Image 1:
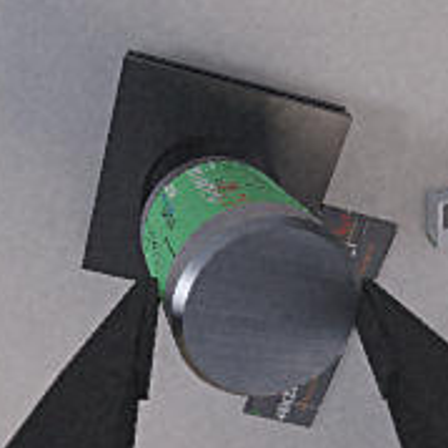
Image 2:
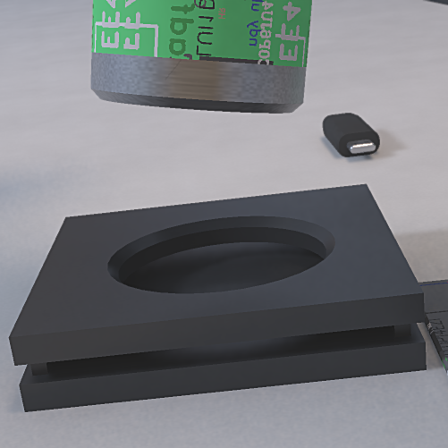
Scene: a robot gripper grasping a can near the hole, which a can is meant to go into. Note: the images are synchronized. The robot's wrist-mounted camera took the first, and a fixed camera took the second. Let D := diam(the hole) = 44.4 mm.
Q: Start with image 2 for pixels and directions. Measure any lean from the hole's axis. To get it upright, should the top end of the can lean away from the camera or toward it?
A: toward
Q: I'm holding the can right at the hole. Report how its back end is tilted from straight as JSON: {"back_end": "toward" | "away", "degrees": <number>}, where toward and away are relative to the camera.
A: {"back_end": "away", "degrees": 8}
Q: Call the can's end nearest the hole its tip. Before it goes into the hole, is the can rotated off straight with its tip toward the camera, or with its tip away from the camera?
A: It's rotated with its tip toward the camera.
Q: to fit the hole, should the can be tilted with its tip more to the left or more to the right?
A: right
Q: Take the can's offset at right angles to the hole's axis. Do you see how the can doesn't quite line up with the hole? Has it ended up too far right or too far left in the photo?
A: It's ended up too far left.
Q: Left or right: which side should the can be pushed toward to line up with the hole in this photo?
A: right
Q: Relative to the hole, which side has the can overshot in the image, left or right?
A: Left
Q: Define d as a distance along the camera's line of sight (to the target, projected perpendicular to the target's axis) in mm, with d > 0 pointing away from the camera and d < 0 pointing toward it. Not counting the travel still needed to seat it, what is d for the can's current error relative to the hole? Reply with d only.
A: 4.7
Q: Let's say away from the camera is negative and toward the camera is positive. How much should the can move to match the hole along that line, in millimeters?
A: +4.7 mm
